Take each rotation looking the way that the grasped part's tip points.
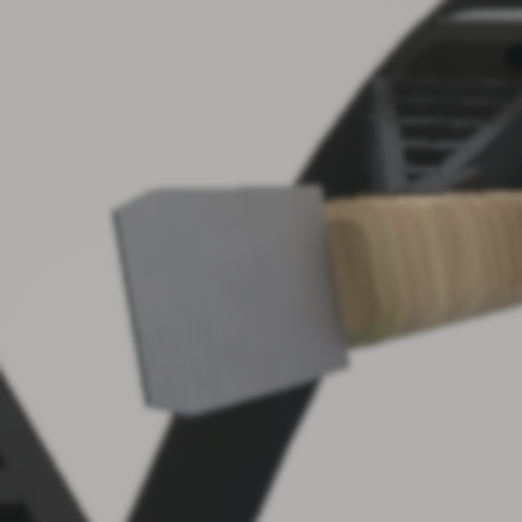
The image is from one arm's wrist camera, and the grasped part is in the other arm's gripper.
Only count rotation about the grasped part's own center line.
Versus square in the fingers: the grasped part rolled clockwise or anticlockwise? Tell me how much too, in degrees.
Clockwise, 13 deg
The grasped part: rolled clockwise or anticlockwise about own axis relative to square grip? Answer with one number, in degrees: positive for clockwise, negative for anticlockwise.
+13
